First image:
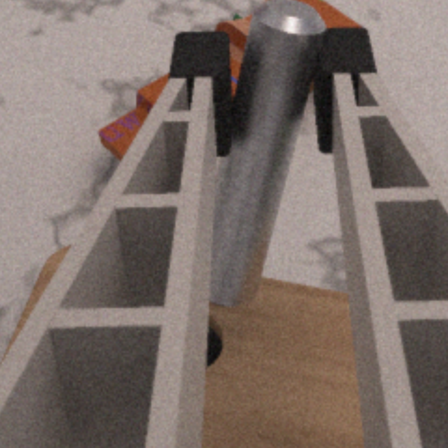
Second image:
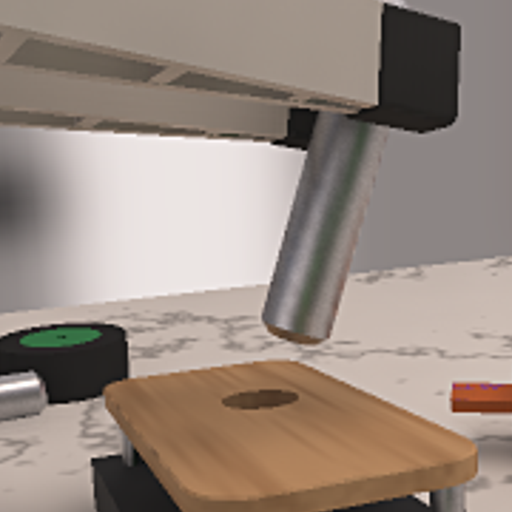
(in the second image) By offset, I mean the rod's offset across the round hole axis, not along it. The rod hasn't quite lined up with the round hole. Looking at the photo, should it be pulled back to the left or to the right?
It should be pulled back to the left.
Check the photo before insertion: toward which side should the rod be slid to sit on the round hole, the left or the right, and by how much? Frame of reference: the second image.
The left, 6.5 mm
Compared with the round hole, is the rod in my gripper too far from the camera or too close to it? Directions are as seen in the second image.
It's too close to the camera.
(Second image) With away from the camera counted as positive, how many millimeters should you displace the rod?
3.9 mm
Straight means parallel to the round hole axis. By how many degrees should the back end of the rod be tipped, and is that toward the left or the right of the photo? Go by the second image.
19.5°, toward the left.
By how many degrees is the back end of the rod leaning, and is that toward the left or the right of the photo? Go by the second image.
19.5°, toward the right.
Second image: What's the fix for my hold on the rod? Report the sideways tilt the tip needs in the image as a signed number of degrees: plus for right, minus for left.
19.5°
